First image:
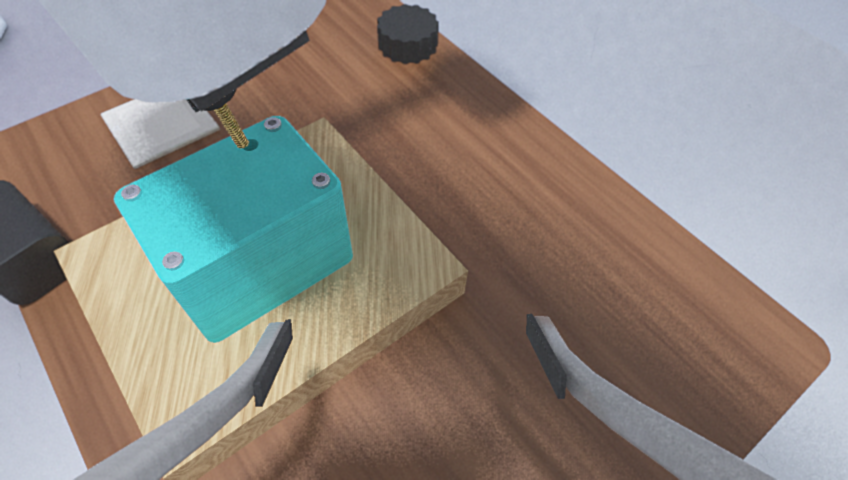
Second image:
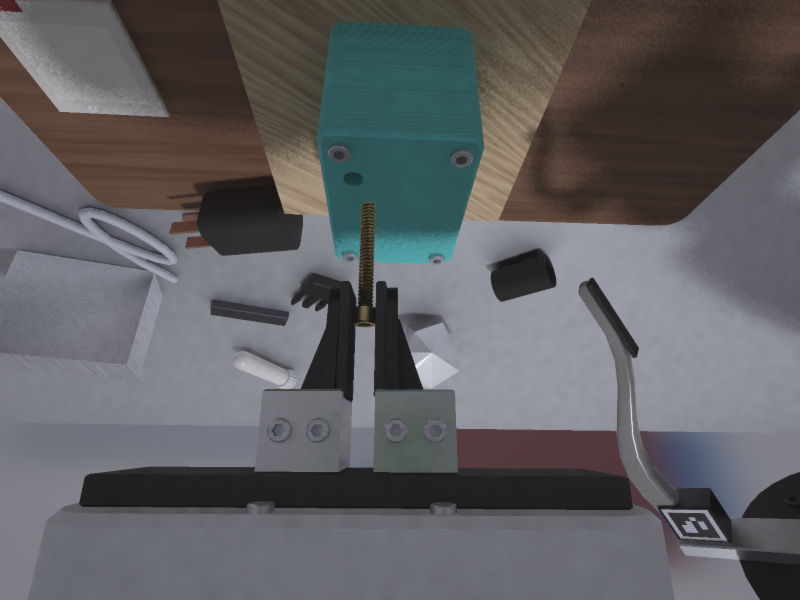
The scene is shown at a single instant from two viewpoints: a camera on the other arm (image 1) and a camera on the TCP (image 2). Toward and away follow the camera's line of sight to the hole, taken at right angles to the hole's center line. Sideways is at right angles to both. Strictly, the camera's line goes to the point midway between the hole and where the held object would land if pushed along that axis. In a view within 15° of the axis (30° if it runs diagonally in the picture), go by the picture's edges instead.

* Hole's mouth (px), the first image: (250, 144)
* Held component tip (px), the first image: (242, 143)
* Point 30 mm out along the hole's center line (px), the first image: (224, 70)
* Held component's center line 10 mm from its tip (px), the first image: (230, 122)
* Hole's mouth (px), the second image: (353, 179)
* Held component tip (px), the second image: (368, 205)
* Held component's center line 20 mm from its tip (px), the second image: (366, 274)
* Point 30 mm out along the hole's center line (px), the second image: (346, 276)
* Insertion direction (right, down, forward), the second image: [0.01, -0.90, 0.44]
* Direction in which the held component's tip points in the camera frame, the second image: [0.00, -0.95, 0.30]
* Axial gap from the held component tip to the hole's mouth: 6 mm
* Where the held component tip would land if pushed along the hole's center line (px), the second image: (369, 187)
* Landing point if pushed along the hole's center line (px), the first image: (247, 156)

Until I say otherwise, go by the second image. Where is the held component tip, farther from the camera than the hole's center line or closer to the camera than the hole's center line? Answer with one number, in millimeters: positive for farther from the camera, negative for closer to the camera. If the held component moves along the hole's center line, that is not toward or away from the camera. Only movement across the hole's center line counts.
3

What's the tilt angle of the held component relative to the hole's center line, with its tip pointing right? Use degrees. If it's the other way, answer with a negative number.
-1.2

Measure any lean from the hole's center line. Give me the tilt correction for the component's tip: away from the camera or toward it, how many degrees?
Away from the camera, 8.2°
